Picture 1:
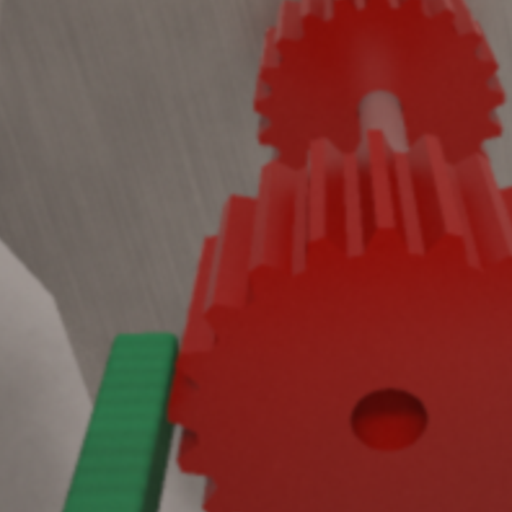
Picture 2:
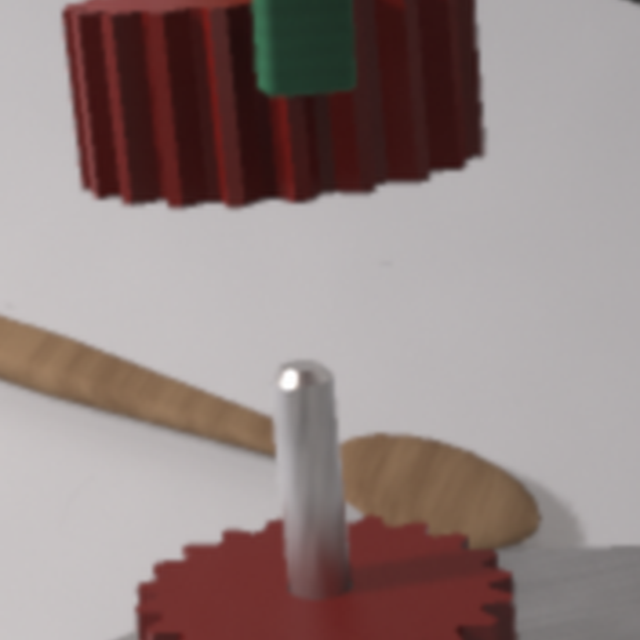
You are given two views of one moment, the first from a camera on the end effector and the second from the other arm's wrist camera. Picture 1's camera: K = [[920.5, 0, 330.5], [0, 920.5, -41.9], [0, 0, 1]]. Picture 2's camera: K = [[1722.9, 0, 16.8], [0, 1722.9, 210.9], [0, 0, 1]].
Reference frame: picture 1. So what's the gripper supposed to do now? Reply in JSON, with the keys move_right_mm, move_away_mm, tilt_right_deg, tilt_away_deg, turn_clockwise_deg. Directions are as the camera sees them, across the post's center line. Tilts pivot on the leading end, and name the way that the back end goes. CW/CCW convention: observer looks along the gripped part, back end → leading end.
{"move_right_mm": 3.9, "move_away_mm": 1.2, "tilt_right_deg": 0, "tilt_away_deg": 0, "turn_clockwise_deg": 0}
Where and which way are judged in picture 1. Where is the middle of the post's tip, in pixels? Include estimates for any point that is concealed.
x=391, y=193
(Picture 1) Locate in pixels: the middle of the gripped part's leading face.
x=377, y=294
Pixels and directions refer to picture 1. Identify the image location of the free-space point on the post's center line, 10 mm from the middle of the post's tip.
x=395, y=226
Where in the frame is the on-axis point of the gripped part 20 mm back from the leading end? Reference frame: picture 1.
x=387, y=400
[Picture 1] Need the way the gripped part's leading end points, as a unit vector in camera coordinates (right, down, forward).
[-0.01, -0.28, 0.96]
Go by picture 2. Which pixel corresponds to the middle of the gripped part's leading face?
x=280, y=164
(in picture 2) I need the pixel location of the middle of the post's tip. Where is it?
x=300, y=365
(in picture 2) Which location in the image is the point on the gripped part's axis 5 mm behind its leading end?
x=276, y=126
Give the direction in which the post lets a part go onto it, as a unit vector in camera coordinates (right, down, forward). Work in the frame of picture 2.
[0.12, 0.97, 0.19]
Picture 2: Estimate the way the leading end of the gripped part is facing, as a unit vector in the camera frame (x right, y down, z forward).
[0.12, 0.97, 0.19]
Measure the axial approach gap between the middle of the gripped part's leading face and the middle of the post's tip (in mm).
28 mm
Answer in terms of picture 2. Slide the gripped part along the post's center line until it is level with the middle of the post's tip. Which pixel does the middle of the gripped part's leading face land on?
x=299, y=375
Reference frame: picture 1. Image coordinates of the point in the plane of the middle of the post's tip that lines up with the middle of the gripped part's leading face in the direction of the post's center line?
x=367, y=189
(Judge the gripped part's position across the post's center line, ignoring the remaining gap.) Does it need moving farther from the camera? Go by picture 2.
Yes.
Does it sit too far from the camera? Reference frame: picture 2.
No.
